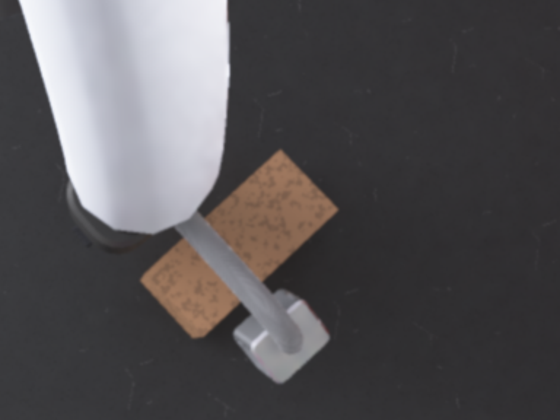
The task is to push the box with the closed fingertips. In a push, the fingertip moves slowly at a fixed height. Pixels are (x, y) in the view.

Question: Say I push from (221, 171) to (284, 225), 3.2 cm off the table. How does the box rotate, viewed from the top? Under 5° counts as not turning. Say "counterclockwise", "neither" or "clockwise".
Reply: clockwise
